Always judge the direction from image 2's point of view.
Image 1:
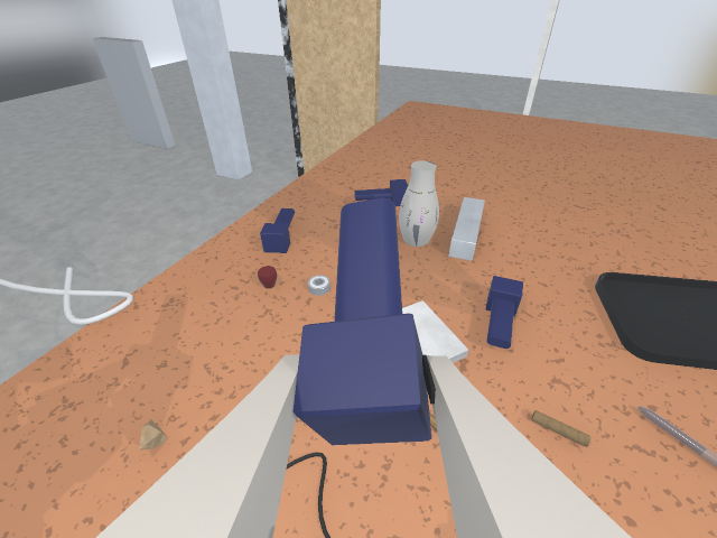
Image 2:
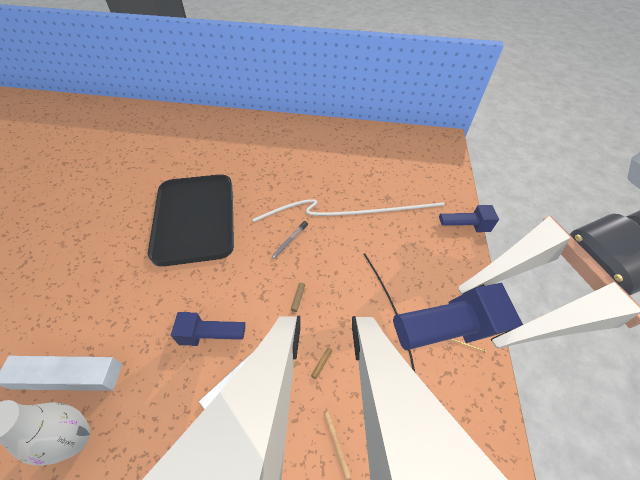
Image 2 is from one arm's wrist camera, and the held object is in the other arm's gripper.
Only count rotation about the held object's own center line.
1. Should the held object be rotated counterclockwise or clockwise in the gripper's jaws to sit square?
counterclockwise
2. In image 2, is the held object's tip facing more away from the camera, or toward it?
toward
